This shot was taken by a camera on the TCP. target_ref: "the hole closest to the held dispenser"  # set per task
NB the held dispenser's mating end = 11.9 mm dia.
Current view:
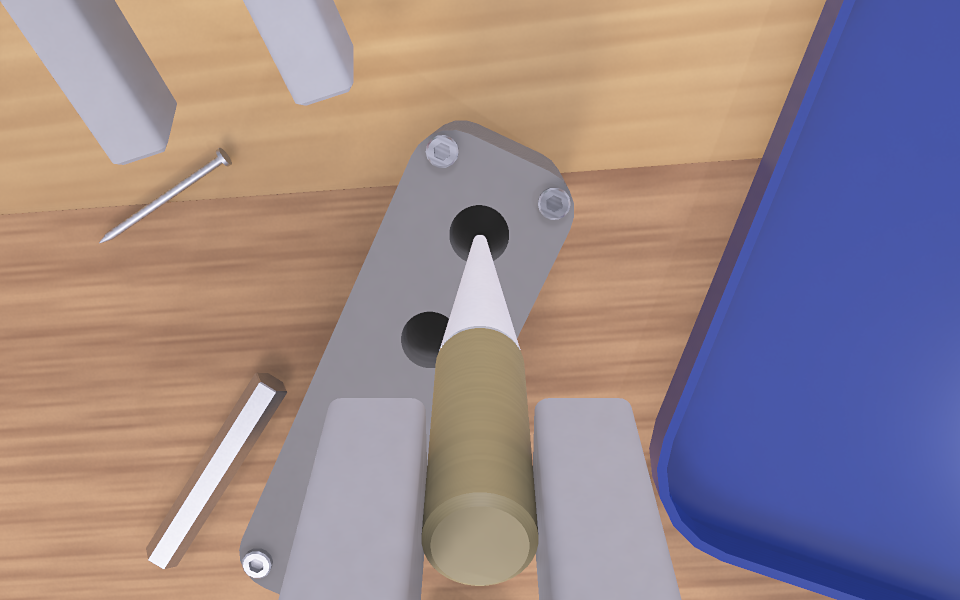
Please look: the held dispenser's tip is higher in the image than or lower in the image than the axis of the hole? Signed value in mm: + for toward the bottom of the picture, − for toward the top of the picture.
-3.5
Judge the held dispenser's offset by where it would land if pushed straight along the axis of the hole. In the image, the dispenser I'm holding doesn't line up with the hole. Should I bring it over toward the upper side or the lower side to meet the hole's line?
lower
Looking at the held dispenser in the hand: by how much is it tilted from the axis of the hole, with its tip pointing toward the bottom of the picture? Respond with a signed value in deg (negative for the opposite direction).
-13
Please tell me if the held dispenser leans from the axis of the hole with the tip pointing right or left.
left
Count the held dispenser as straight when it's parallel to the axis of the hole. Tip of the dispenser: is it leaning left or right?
Left.
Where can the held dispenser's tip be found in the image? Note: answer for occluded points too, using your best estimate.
(479, 241)
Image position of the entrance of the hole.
(479, 234)
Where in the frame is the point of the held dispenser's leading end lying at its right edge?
(486, 240)
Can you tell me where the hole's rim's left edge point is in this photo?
(449, 234)
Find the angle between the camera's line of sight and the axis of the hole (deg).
9
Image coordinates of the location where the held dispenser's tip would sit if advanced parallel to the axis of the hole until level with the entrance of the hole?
(483, 218)
